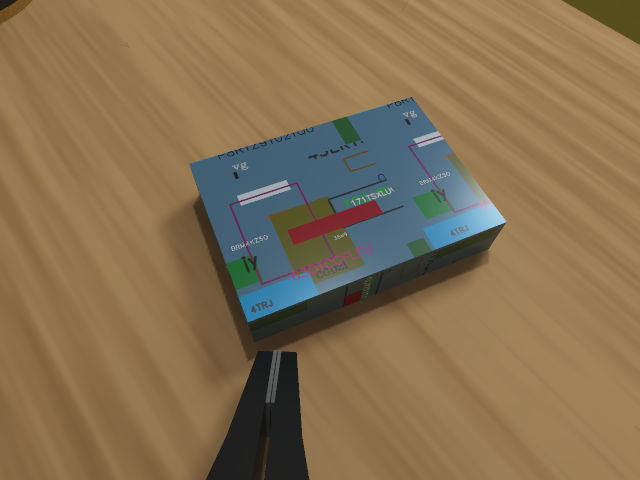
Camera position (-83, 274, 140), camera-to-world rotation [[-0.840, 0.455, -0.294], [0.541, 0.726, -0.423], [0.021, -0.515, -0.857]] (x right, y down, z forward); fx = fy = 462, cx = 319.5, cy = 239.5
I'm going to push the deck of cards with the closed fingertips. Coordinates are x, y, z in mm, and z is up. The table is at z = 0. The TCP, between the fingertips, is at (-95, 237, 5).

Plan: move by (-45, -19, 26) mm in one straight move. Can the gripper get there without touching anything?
No

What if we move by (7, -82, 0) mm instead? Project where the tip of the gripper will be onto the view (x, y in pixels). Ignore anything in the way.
(146, 186)
